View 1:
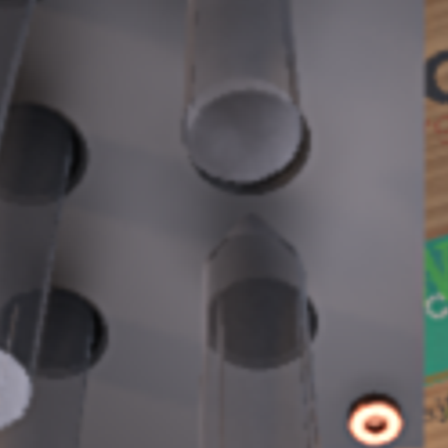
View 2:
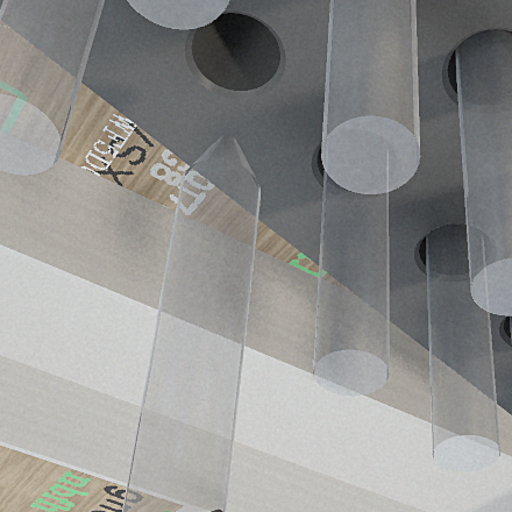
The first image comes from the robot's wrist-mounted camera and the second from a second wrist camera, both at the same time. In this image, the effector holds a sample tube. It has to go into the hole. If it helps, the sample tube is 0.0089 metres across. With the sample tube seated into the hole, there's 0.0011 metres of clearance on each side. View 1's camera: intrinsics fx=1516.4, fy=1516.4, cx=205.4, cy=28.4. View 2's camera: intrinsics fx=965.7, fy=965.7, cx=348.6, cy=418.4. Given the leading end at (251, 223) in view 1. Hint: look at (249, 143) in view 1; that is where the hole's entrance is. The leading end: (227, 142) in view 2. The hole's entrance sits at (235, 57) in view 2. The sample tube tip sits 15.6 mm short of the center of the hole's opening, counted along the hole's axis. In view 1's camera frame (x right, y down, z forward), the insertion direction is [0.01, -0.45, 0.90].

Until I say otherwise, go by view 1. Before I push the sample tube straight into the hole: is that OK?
Yes. It's lined up and straight, so push it straight in.
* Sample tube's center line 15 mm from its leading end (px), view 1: (255, 324)
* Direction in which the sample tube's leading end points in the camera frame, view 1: [0.01, -0.44, 0.90]
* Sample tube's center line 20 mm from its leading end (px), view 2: (209, 269)
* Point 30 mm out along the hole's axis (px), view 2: (210, 227)
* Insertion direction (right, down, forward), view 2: [0.02, -0.82, 0.57]
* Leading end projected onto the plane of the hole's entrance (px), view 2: (239, 60)
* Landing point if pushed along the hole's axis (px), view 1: (249, 137)

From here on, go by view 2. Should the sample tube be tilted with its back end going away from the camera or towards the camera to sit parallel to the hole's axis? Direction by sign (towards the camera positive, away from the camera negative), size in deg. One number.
0
